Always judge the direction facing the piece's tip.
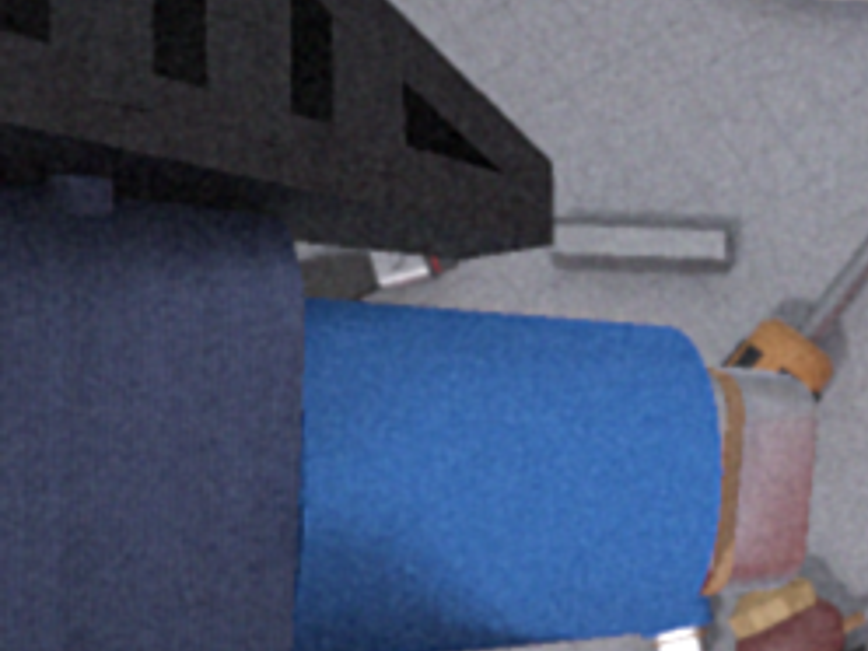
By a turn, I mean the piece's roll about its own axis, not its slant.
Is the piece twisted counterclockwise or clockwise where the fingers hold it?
Counterclockwise
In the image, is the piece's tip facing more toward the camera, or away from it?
Away
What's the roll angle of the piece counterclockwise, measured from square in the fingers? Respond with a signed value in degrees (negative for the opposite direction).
+10
